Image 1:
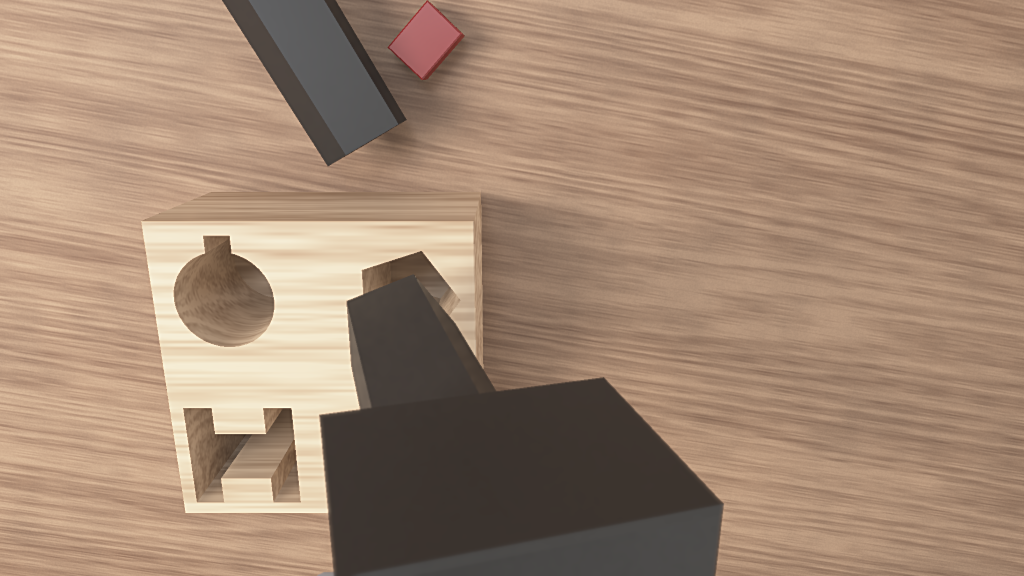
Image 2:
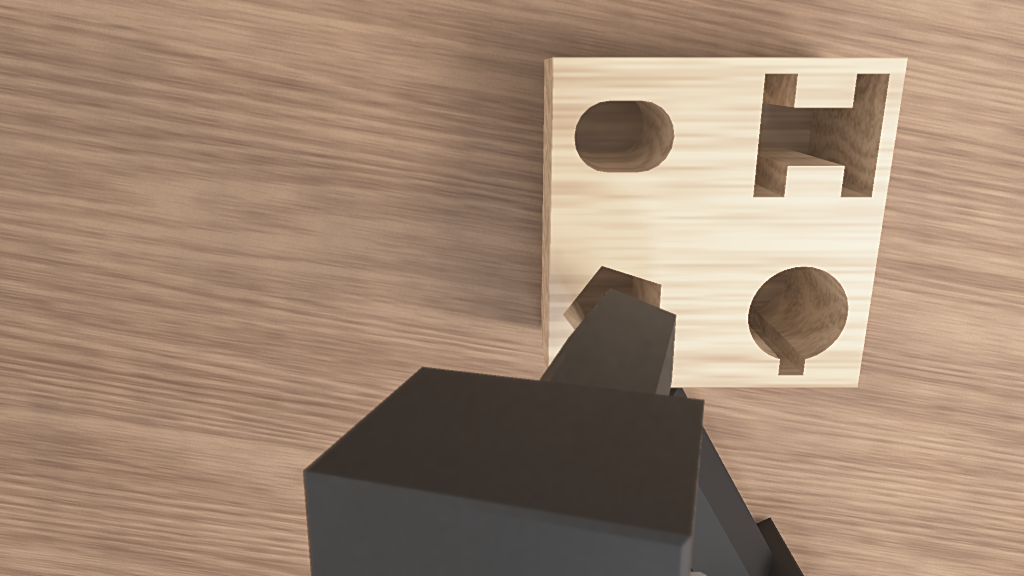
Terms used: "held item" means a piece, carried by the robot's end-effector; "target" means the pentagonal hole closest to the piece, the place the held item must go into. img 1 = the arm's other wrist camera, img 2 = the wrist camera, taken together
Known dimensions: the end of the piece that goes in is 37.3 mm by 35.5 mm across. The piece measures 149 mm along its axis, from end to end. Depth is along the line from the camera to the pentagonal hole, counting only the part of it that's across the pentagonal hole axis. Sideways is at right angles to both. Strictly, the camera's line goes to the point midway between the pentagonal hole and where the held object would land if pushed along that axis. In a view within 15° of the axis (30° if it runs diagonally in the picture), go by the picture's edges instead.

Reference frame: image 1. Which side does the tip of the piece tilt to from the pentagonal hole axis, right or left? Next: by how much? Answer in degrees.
Left, 16°
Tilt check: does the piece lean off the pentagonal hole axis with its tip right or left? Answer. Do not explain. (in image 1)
Left
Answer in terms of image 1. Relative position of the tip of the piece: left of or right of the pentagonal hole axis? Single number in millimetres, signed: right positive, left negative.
1
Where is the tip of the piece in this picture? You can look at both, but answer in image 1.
(397, 329)
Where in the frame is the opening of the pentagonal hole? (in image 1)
(406, 300)
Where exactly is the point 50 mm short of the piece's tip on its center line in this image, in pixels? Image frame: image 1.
(423, 396)
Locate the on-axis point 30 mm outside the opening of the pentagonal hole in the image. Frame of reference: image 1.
(394, 328)
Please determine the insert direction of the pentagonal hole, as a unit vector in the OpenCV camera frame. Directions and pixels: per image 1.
[0.00, -0.29, 0.96]
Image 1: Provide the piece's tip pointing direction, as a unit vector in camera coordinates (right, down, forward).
[-0.29, -0.31, 0.91]
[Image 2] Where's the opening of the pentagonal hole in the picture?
(616, 314)
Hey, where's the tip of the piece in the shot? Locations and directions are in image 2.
(625, 343)
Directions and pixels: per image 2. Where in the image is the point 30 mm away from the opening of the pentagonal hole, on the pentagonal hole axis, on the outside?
(628, 344)
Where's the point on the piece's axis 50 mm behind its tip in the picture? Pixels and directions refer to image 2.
(599, 402)
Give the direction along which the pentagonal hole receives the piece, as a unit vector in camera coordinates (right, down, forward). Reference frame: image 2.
[0.00, -0.29, 0.96]
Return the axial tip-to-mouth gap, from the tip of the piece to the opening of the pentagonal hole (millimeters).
30 mm
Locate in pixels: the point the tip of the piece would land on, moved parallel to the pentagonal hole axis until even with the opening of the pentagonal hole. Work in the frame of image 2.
(613, 313)
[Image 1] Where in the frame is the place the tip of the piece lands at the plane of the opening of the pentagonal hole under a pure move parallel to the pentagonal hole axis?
(409, 301)
